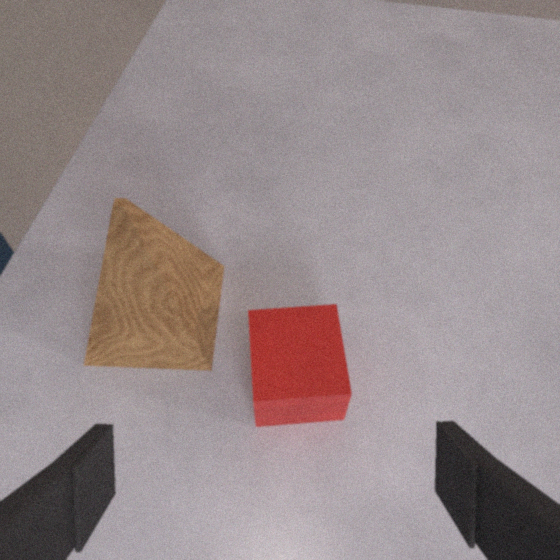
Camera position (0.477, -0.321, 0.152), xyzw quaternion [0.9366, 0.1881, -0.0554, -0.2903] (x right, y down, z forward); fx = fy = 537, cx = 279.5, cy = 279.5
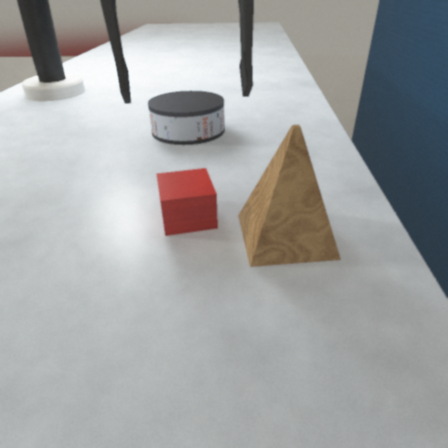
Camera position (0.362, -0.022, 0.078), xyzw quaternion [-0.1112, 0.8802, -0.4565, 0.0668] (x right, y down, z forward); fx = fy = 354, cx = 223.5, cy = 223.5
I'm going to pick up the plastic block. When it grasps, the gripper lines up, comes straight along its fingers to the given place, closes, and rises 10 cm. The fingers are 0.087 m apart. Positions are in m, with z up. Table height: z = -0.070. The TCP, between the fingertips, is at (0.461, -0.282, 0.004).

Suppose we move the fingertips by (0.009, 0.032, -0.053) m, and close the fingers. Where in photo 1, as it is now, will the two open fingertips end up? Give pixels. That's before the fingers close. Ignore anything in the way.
(216, 429) and (444, 427)

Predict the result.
The fingers miss it, and close on air.
